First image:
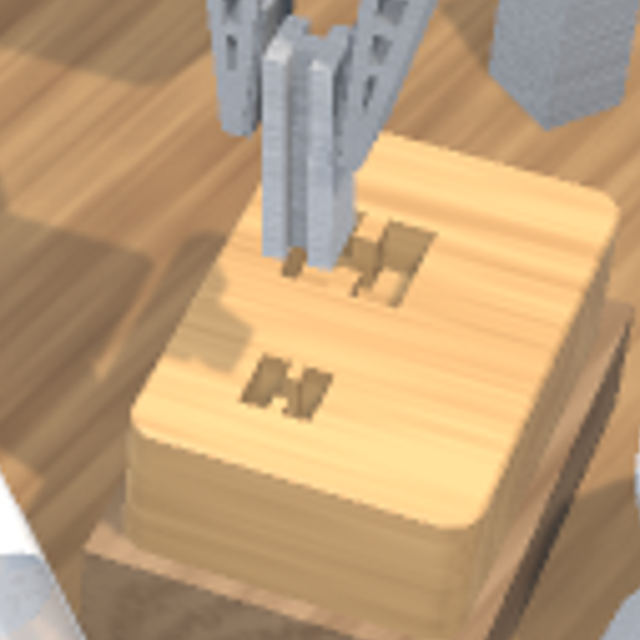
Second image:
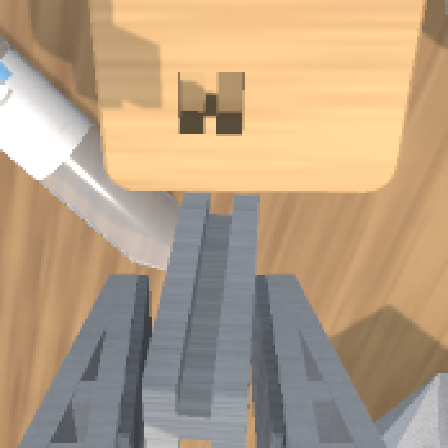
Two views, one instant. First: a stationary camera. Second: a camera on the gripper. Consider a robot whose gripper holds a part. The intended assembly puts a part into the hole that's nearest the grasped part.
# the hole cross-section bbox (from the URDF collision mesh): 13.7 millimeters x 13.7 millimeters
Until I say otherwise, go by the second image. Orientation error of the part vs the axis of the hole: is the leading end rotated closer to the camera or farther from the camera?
closer
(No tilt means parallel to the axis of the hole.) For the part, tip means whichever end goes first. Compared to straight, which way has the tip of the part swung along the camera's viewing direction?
Toward the camera
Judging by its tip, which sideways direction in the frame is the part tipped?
Right
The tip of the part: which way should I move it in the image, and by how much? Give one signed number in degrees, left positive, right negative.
4°
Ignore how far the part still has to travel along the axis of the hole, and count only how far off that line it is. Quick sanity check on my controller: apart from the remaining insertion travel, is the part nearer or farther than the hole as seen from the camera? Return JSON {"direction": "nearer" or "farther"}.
{"direction": "farther"}
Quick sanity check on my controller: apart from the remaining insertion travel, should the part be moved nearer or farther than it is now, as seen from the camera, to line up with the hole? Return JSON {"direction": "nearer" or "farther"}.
{"direction": "nearer"}
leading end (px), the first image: (308, 241)
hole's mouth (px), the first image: (286, 387)
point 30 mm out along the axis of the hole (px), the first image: (300, 264)
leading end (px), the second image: (221, 224)
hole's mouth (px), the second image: (210, 104)
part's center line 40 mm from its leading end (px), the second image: (197, 405)
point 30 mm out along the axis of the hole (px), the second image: (208, 170)
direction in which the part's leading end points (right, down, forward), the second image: [0.09, -0.59, 0.80]
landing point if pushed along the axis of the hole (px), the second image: (221, 125)
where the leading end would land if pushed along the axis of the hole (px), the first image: (290, 408)
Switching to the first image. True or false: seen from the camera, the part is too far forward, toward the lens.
True
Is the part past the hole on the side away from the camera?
No
